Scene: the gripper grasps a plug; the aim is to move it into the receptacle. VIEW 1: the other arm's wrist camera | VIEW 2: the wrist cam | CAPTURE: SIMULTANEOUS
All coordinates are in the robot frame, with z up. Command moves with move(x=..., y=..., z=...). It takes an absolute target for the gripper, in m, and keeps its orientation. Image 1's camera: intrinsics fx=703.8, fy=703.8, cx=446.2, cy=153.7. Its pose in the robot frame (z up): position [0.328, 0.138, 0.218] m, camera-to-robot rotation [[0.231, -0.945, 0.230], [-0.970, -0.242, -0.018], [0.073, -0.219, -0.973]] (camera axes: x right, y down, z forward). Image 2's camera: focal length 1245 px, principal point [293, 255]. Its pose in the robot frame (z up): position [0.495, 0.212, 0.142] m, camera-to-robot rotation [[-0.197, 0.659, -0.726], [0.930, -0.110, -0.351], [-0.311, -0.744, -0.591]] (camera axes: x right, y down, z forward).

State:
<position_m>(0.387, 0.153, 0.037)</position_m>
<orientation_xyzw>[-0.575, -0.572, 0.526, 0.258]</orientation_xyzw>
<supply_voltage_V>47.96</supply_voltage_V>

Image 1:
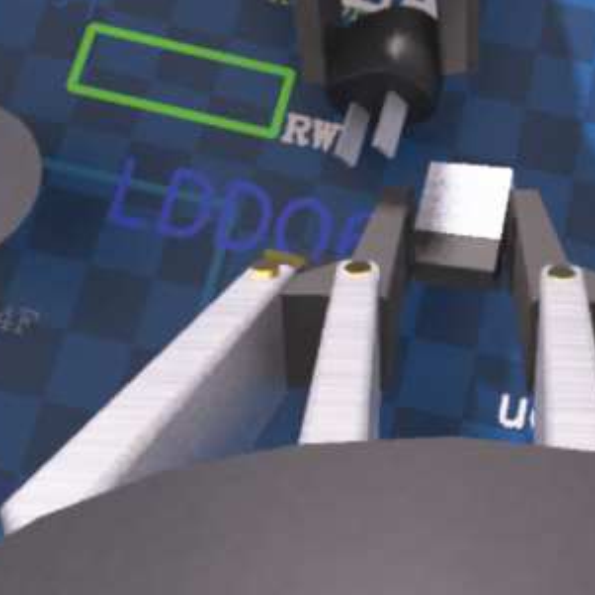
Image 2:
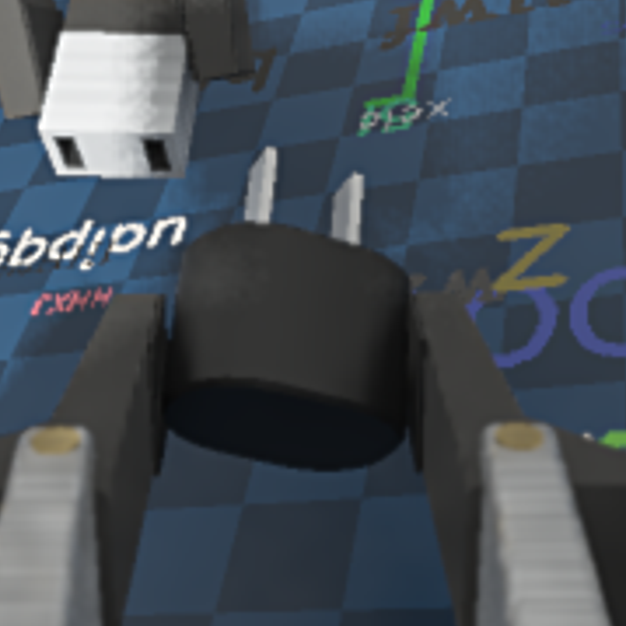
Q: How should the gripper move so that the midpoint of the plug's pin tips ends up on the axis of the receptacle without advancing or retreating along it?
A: move(x=0.389, y=0.126, z=0.044)

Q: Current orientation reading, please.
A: [-0.575, -0.572, 0.526, 0.258]
